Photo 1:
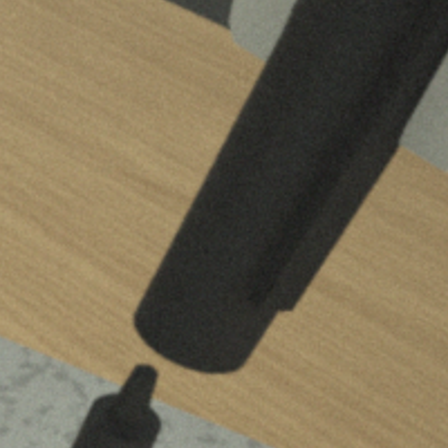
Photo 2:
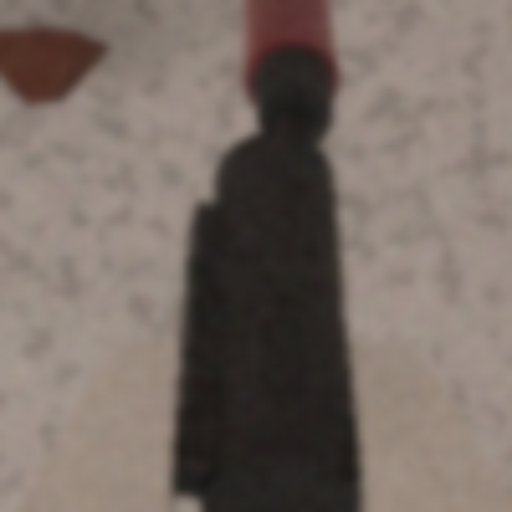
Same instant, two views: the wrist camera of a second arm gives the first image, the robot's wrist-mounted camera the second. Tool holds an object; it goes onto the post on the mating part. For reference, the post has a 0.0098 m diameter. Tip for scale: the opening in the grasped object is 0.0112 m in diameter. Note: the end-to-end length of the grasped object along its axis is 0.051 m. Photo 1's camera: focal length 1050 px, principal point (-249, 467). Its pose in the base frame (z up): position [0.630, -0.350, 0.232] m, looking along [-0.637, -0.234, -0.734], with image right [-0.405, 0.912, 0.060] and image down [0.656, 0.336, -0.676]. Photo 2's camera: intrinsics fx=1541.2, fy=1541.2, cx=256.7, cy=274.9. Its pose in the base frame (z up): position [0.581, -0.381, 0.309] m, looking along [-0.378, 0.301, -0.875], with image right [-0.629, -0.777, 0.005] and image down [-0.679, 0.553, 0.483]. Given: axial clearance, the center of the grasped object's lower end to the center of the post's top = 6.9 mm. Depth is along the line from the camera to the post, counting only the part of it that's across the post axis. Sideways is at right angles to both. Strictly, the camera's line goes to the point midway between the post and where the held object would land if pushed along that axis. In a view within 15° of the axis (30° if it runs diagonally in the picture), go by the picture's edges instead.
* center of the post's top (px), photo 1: (146, 371)
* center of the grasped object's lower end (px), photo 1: (188, 338)
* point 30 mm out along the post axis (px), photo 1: (247, 147)
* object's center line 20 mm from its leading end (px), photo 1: (279, 182)
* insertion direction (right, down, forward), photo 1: [-0.06, 0.68, 0.73]
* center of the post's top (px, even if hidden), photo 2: (296, 146)
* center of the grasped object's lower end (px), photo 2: (274, 181)
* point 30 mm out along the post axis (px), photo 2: (304, 275)
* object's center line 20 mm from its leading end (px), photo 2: (276, 291)
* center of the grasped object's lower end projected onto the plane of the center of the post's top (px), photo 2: (273, 155)
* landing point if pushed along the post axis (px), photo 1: (167, 382)
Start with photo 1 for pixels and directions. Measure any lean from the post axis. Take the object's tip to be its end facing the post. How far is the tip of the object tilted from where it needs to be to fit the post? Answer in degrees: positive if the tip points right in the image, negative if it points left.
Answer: -4°
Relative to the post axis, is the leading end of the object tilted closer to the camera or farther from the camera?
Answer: closer
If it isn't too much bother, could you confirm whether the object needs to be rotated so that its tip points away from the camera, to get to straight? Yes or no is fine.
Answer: Yes
